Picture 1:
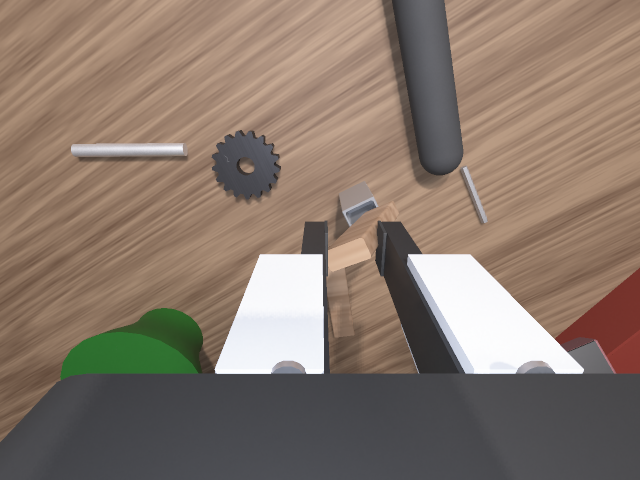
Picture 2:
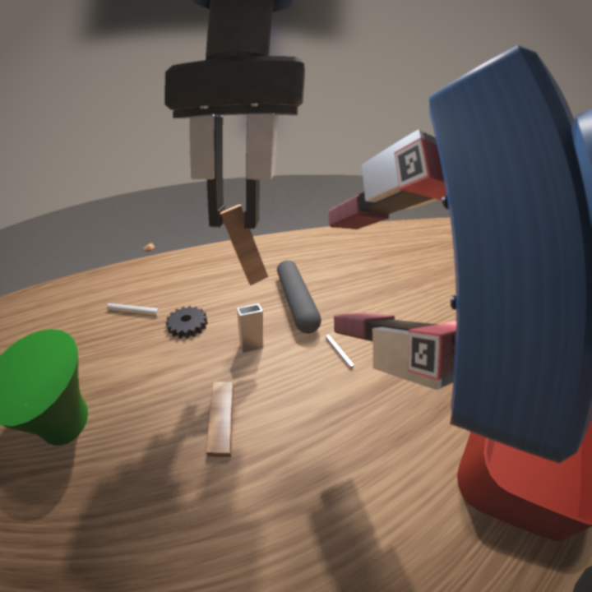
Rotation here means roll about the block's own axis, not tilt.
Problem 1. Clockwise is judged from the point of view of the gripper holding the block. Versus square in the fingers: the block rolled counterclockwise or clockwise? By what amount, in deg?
28° counterclockwise
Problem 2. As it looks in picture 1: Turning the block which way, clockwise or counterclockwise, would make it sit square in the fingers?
clockwise
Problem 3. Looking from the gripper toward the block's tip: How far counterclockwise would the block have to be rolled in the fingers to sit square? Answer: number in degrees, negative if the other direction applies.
-28
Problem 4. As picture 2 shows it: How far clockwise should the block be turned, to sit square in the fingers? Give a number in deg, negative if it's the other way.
28
